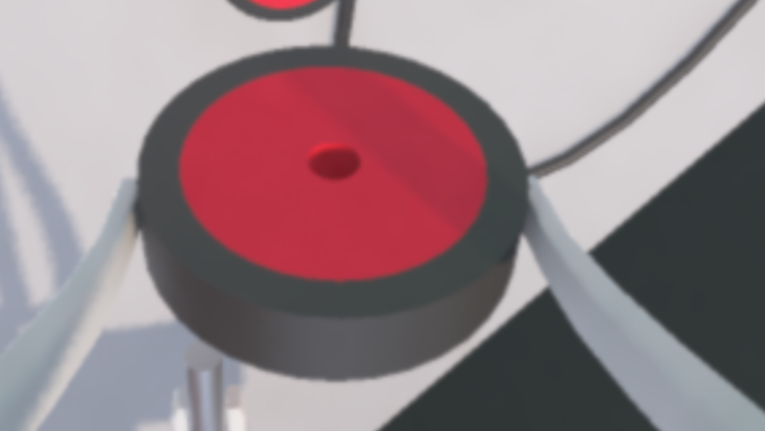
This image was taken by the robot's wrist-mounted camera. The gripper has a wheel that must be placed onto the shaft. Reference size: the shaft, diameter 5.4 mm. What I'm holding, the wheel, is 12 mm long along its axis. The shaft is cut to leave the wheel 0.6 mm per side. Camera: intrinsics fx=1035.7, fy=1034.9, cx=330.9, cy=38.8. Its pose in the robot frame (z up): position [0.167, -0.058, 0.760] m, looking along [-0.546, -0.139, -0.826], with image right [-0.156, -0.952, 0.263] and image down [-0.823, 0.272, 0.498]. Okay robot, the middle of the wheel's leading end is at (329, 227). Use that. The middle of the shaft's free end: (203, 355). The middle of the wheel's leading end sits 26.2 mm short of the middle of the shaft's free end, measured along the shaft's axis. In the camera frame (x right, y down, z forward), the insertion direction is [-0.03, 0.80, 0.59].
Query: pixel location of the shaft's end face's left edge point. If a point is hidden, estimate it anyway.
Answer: (184, 356)
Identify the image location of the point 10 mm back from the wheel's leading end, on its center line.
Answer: (333, 170)
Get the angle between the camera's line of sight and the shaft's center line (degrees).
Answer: 36.9 deg
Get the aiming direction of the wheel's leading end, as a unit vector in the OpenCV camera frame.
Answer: [-0.04, 0.80, 0.59]
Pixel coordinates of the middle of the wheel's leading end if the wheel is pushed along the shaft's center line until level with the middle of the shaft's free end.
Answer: (324, 354)
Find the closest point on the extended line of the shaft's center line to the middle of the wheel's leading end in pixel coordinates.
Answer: (193, 227)
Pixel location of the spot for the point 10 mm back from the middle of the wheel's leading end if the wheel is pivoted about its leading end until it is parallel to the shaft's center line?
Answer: (332, 170)
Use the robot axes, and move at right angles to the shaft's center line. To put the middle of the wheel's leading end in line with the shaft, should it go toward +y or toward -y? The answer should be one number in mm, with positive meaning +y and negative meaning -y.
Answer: +16.6
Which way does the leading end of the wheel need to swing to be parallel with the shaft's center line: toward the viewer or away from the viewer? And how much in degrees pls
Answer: toward, 0.1 deg
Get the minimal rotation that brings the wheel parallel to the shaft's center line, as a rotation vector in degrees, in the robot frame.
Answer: [0, 0, 1]
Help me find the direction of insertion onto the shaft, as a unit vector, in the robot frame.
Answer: [-0.98, 0.16, -0.10]
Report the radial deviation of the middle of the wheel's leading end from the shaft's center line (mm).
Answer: 17.4 mm
